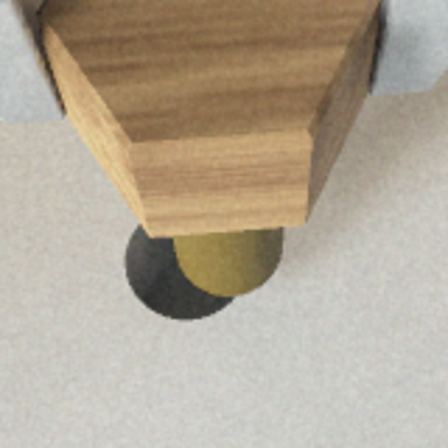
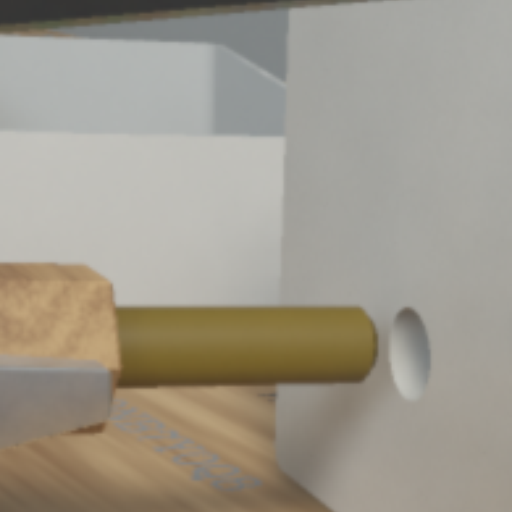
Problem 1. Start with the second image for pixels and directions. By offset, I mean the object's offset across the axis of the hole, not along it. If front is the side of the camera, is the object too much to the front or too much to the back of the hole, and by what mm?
Too much to the back, 4 mm.
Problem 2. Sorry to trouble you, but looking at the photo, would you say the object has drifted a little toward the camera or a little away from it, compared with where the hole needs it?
away
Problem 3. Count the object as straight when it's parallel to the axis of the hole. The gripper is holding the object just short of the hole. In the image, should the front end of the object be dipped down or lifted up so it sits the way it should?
up
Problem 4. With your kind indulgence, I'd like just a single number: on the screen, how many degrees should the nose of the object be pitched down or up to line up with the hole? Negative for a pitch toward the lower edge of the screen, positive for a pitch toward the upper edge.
+3°
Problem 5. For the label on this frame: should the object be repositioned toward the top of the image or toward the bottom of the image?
Bottom
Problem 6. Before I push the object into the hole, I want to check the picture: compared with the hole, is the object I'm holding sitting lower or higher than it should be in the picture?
higher
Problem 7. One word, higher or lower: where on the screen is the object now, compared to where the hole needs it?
higher
